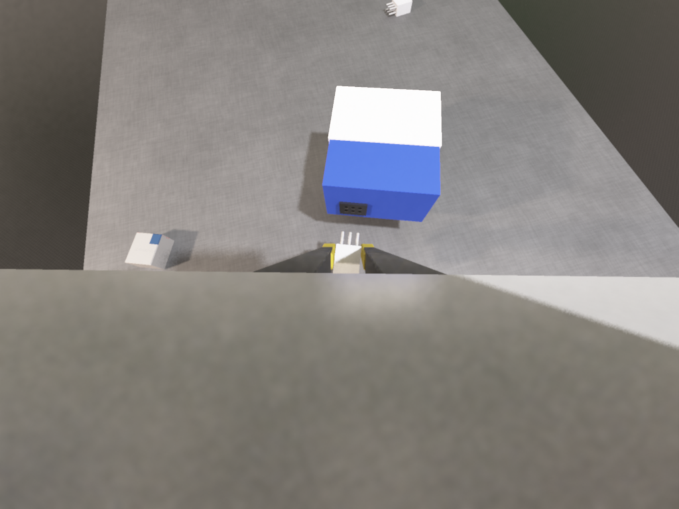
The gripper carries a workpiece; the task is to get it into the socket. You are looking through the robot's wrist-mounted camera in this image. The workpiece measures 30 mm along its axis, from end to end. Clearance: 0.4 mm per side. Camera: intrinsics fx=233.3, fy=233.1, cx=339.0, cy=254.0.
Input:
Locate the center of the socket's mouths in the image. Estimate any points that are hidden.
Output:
(353, 209)
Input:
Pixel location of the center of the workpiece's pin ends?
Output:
(350, 234)
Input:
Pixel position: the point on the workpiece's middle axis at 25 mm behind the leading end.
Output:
(346, 269)
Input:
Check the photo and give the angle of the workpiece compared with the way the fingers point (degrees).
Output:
59.9°
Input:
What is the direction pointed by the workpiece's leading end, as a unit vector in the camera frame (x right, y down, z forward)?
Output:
[0.12, -0.95, 0.30]
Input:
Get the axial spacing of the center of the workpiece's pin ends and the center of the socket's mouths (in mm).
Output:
22.4 mm
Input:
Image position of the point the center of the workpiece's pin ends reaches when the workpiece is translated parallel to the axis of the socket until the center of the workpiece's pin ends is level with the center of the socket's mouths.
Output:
(353, 205)
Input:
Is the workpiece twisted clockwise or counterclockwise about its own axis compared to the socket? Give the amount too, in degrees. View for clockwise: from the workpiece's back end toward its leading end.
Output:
0.0°
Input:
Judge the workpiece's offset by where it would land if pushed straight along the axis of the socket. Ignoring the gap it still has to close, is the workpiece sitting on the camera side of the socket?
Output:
Yes
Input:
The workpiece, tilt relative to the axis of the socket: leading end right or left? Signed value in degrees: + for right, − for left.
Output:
0.2
